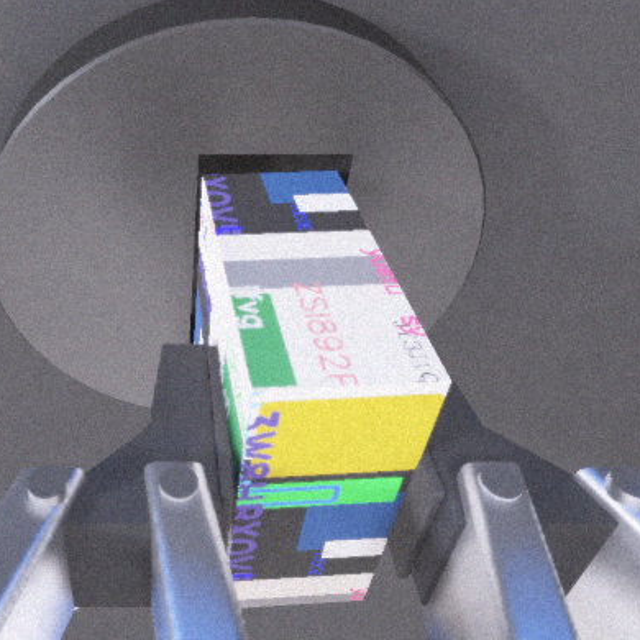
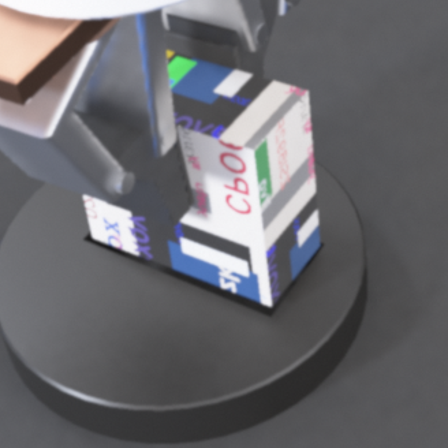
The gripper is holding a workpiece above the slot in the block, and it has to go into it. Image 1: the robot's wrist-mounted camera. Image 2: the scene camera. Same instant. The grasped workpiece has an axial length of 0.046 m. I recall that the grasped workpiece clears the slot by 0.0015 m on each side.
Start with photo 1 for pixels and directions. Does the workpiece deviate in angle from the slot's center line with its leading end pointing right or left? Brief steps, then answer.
Leading end at (255, 290)
30 mm back along its center line: (291, 419)
If it were straight, that would be at (278, 422)
The difference has a component of 12.9 px right
At about 6.61 px/mm, that's 12.9 / 6.61 = 2.0 mm
Its rear end leans asin(2.0 / 30) = 4° that way, so its leading end points left
Answer: Left
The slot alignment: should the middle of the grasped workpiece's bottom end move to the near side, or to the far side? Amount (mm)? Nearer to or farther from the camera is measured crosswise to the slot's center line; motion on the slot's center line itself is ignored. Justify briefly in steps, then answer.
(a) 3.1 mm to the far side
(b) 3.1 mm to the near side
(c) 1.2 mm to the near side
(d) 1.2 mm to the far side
Photo 1: leading end at (255, 290), slot at (259, 279)
Photo 2: leading end at (204, 241), slot at (201, 241)
Let g be the gap along the axis, d the offset away from photo 1's camera, and s the offset to the right in photo 1
s ≈ -1.1 mm
In photo 1 it looks 2.0 mm out along the axis: 0.67 g + 0.74 d = 2.0
In photo 2 it looks 0.0 mm out along the axis: 0.69 g - 0.33 d + 0.64 s = 0.0
Solving: g = 1.6 mm, d = 1.2 mm
Answer: c
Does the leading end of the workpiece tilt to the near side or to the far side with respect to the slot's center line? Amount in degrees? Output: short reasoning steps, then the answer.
If it were straight, the workpiece would be seen about 43° from end-on
It's seen about 42° from end-on
Its rear end leans 43 - 42 = 1° to the near side, so its leading end points to the far side
Answer: Far side, 1°
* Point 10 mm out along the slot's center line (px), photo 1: (266, 316)
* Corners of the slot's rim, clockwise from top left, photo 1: (198, 154), (353, 154), (305, 374), (187, 374)
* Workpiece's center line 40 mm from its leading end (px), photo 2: (184, 110)
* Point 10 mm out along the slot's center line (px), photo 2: (196, 213)
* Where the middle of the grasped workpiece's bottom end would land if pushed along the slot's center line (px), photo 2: (205, 245)
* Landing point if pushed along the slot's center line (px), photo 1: (254, 285)
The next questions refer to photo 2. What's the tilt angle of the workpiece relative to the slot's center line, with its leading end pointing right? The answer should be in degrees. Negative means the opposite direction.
-1
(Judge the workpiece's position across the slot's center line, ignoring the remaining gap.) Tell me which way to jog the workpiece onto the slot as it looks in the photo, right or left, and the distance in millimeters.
Left, 0.7 millimeters
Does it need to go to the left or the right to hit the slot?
left
